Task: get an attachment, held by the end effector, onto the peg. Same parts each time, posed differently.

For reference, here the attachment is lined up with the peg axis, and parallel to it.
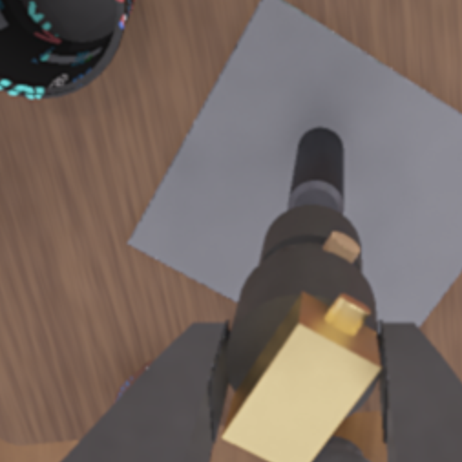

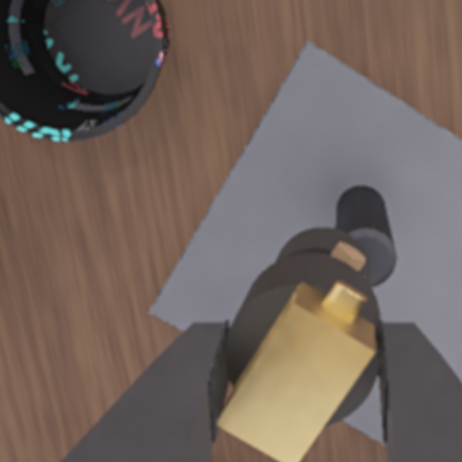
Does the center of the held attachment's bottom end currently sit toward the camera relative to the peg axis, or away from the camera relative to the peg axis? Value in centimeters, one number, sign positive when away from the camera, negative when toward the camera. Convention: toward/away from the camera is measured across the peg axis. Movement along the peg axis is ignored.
0.29
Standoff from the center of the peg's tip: 0.20 cm

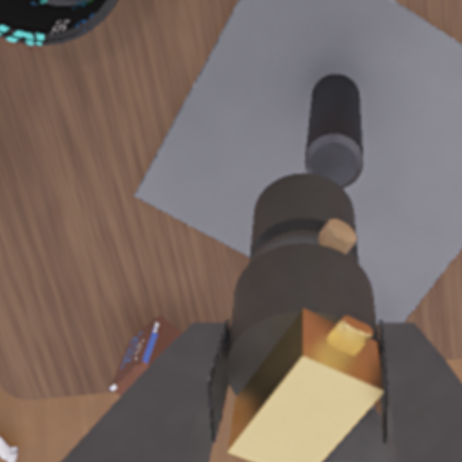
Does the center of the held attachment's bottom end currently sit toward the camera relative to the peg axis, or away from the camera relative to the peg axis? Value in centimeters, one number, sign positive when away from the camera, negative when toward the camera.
0.42
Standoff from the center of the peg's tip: 2.46 cm

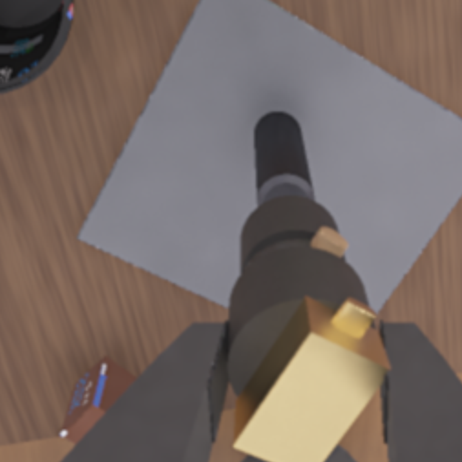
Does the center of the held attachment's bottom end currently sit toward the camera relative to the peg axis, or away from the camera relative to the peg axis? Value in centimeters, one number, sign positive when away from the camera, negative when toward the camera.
0.00
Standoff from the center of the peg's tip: 2.27 cm
